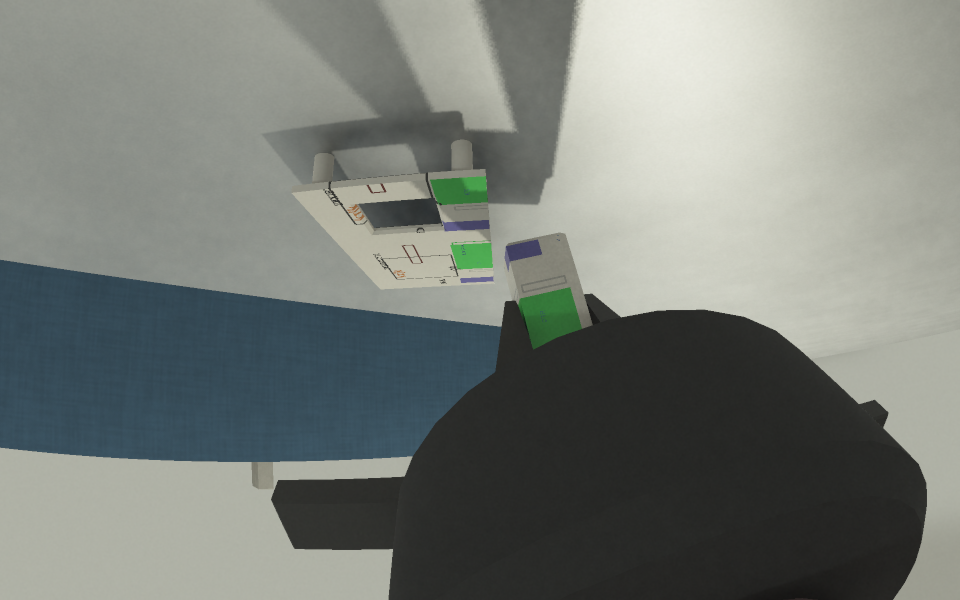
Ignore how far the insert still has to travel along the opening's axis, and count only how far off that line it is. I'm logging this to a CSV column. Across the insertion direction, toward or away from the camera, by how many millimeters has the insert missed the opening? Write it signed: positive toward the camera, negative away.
-22.0
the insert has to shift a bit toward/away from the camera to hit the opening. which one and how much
toward, 22.0 mm
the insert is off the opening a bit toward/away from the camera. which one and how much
away, 22.0 mm
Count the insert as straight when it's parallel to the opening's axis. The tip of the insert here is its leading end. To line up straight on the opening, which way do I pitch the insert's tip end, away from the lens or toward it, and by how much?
Toward the lens, 2.6°
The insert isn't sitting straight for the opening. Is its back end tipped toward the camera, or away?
Toward
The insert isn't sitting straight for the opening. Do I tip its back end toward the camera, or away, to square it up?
Away
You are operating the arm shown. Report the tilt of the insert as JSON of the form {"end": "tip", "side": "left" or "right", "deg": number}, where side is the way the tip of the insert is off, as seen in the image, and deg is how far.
{"end": "tip", "side": "left", "deg": 10.8}
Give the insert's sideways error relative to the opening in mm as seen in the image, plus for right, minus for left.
+36.2 mm
